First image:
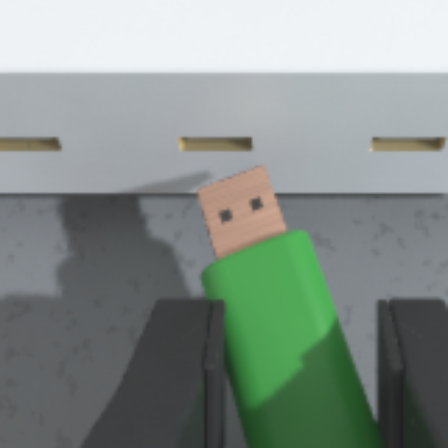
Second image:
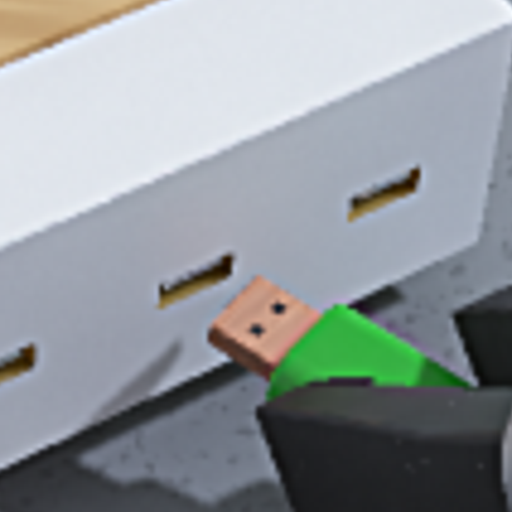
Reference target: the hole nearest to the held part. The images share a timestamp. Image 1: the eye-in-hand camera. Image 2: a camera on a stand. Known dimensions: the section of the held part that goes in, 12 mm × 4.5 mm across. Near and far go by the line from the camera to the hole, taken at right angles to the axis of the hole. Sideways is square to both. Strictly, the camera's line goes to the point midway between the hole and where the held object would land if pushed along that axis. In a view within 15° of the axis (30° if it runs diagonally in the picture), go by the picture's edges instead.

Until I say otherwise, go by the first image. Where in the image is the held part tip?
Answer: (230, 180)

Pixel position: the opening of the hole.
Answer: (215, 143)

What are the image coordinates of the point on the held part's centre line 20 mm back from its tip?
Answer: (270, 305)

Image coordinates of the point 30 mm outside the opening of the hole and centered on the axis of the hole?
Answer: (204, 341)

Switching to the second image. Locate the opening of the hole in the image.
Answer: (195, 280)

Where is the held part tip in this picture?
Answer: (232, 308)

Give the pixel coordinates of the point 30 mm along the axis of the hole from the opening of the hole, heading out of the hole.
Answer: (321, 416)

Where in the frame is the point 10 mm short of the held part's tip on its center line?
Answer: (290, 344)

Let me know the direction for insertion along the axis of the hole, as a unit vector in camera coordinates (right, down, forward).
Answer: [-0.51, -0.64, 0.58]

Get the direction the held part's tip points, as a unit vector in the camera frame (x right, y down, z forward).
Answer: [-0.78, -0.53, 0.35]

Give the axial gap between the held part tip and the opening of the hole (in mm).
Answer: 5.3

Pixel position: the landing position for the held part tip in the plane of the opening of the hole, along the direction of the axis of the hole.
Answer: (210, 285)

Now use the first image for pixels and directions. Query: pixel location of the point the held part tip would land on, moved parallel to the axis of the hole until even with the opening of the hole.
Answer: (231, 150)

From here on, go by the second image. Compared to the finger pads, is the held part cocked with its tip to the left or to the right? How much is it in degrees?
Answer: 20 degrees left

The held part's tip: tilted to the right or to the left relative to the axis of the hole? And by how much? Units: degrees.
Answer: 14 degrees left

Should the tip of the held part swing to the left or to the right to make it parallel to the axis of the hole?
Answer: Right

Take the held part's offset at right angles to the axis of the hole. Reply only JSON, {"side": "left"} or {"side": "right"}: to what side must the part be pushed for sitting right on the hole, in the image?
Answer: {"side": "left"}

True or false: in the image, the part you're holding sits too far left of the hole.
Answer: False

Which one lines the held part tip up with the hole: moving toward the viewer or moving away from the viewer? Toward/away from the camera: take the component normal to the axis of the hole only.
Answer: Toward

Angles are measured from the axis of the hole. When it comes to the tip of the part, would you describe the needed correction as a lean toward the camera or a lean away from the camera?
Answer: Away

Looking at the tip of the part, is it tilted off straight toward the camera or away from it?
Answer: Toward

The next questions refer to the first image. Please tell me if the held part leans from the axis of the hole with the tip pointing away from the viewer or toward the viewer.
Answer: Toward
